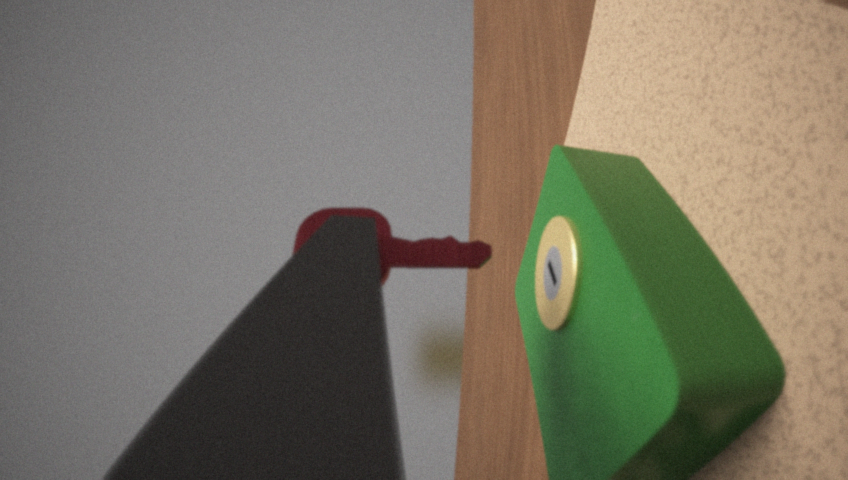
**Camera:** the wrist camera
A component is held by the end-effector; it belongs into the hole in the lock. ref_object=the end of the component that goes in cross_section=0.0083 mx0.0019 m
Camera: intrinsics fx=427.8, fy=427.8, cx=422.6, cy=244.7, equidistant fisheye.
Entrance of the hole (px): (552, 273)
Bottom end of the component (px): (491, 251)
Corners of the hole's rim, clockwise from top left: (549, 259), (557, 281), (554, 287), (547, 265)
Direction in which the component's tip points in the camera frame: [1.00, 0.01, -0.01]
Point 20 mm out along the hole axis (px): (477, 268)
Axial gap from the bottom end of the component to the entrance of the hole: 17.8 mm
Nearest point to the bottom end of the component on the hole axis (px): (486, 269)
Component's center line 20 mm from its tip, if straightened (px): (408, 246)
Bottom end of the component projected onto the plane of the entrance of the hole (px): (560, 256)
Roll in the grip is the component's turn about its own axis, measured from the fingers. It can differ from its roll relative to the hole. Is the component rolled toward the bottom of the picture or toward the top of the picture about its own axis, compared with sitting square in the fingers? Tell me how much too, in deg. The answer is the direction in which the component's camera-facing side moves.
20 degrees down
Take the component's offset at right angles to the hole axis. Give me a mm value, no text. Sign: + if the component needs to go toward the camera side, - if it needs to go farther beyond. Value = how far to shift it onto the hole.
-5.1
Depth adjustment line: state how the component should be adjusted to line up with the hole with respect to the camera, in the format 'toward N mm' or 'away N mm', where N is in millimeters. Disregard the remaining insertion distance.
away 5.1 mm
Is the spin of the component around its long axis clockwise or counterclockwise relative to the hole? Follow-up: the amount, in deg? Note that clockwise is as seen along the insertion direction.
20 degrees clockwise
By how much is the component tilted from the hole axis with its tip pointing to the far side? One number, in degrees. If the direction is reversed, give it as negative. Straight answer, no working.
-3
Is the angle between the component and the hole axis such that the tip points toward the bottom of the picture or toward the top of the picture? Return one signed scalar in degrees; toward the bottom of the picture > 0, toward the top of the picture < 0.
-3
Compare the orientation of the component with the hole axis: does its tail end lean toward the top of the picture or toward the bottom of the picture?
Down
